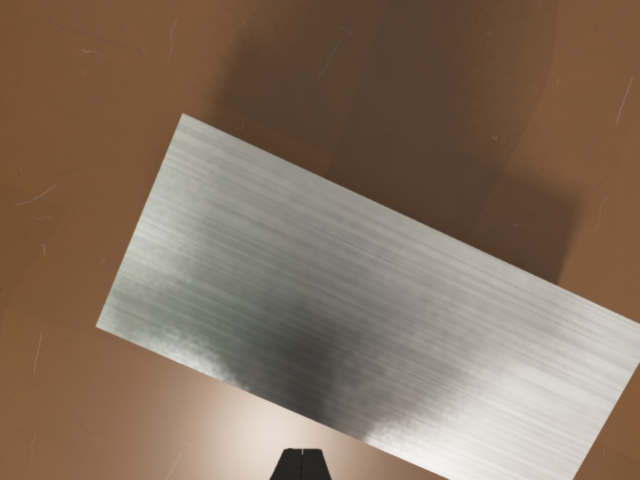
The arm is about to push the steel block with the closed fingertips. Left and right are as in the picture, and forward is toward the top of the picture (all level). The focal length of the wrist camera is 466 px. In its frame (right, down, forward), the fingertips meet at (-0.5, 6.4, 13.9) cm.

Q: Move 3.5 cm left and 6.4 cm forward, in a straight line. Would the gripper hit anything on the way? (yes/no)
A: yes

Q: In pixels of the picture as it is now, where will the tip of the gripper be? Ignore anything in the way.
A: (176, 242)

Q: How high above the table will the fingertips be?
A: 3.6 cm
